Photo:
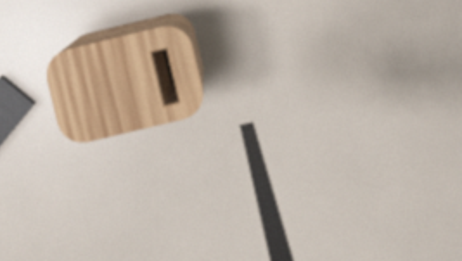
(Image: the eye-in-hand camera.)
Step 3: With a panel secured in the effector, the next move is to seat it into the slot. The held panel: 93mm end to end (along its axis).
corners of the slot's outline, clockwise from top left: (151, 52), (166, 48), (179, 102), (164, 106)
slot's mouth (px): (165, 77)
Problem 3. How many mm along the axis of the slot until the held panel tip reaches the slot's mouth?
Hard to tell from nearly end-on: roughly 27 to 51 mm. A side view would help.
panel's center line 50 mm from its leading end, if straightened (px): (268, 227)
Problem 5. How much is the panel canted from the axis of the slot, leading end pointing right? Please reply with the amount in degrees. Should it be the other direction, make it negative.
-1
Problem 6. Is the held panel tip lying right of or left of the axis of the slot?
right
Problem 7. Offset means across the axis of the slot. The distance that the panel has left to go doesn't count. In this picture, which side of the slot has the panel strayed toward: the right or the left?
It has strayed toward the right.
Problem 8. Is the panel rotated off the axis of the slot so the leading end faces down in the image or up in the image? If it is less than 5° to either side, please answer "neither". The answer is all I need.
neither
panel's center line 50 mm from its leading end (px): (274, 238)
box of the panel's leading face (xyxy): [239, 121, 266, 183]
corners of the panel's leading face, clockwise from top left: (239, 124), (253, 121), (266, 180), (252, 183)
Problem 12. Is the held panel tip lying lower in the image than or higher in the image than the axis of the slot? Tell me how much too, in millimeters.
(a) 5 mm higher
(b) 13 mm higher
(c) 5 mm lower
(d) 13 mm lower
d
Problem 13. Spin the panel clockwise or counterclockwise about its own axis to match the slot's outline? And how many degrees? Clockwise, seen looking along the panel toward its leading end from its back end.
counterclockwise, 1°
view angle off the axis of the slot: 12°
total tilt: 3°
